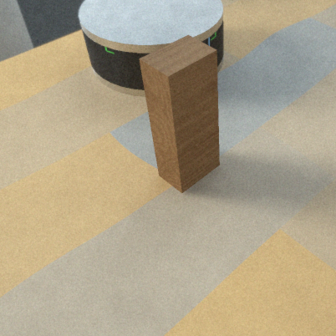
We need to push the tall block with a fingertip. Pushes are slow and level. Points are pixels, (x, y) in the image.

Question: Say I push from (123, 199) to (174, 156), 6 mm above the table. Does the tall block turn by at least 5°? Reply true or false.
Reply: true
